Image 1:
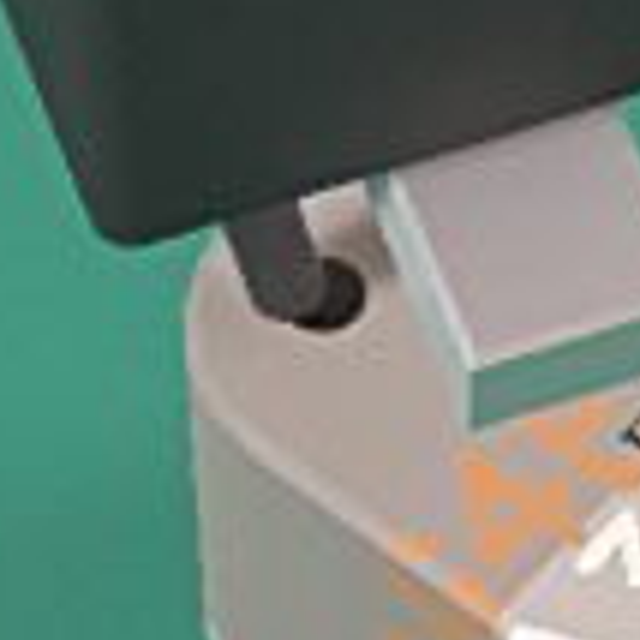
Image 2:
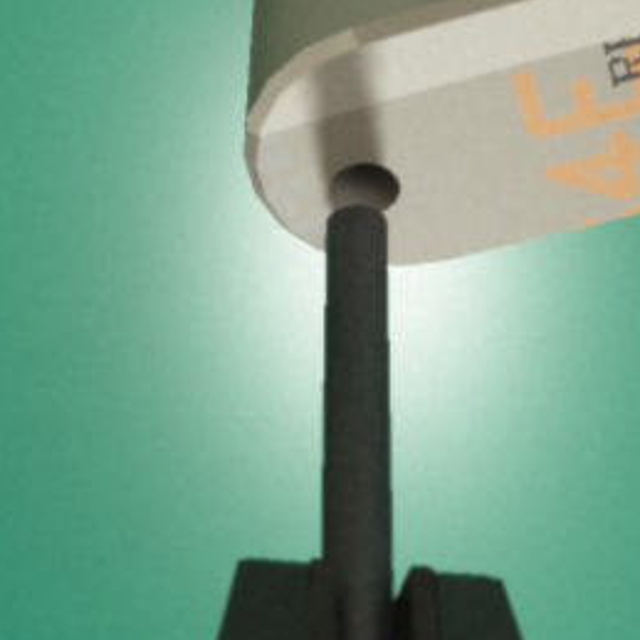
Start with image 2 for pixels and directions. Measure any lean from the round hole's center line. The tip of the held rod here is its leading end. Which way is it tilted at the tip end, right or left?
right
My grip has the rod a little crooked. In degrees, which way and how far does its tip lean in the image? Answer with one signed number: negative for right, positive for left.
-2°
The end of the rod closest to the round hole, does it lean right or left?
It leans right.
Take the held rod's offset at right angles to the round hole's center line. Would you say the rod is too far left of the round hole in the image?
Yes
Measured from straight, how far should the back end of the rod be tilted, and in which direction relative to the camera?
9°, toward the camera
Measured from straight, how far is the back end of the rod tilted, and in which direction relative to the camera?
9°, away from the camera
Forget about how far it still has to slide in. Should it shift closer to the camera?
Yes
